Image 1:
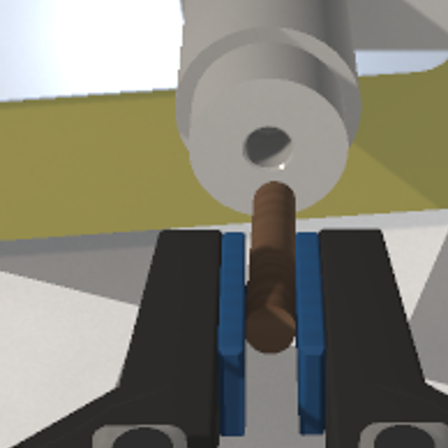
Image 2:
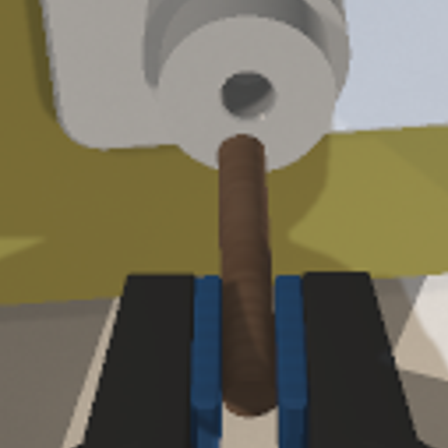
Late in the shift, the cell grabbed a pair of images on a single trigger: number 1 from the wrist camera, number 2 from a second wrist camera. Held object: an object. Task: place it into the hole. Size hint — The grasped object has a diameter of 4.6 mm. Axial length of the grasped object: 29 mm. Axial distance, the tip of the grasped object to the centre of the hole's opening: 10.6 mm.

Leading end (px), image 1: (274, 201)
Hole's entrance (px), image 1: (268, 149)
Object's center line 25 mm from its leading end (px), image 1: (270, 309)
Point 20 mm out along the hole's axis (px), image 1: (269, 256)
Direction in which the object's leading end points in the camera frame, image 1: [0.00, -0.18, 0.98]
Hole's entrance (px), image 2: (246, 96)
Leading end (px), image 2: (241, 152)
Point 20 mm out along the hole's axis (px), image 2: (248, 205)
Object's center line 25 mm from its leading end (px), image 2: (249, 360)
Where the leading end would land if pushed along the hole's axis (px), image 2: (241, 97)
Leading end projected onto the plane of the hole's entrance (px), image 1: (273, 147)
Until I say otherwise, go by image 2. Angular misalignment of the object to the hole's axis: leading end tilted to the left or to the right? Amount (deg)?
Left, 1 deg
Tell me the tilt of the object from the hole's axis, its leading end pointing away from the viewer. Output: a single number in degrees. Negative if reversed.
-12
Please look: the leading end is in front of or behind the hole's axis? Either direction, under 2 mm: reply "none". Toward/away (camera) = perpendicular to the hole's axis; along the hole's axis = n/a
none
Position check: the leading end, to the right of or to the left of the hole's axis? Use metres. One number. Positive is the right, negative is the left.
-0.001
